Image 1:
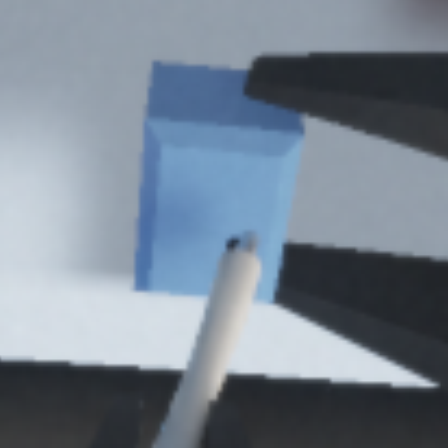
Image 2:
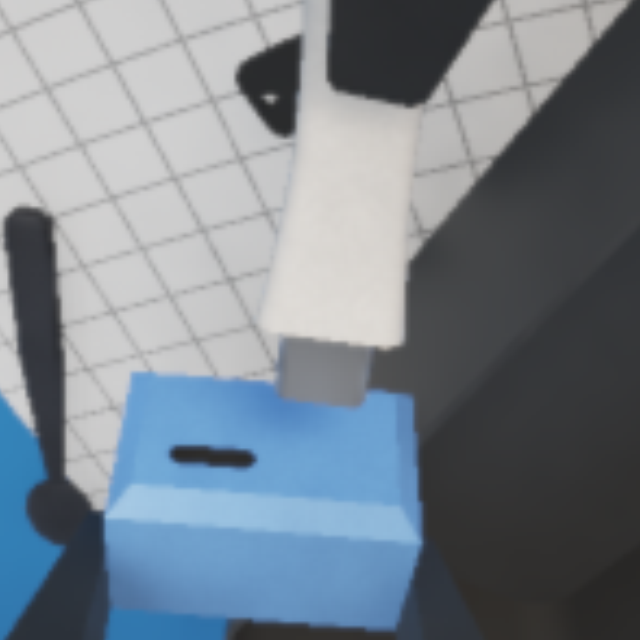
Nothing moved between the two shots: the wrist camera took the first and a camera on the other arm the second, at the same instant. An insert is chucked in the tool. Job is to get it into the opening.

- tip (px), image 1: (246, 254)
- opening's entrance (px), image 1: (233, 260)
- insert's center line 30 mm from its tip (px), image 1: (181, 440)
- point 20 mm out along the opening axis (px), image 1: (231, 373)
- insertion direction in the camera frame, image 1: [0.06, -0.78, 0.62]
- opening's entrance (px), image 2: (212, 456)
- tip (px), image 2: (319, 397)
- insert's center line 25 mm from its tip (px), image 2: (361, 108)
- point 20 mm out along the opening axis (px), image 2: (222, 278)
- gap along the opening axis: 9 mm
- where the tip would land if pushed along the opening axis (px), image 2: (308, 469)
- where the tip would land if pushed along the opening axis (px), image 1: (246, 208)
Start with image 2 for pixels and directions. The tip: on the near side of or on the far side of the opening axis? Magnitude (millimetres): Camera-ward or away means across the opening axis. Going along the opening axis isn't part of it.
0 mm
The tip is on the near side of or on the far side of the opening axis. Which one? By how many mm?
0 mm
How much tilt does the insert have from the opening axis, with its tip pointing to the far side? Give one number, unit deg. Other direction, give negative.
-12
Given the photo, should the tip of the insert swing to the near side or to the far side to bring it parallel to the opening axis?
far side
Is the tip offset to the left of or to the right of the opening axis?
right
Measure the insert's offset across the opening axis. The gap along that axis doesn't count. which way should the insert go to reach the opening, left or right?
left
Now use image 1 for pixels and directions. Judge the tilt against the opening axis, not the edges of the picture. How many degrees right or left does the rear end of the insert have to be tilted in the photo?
12° right.
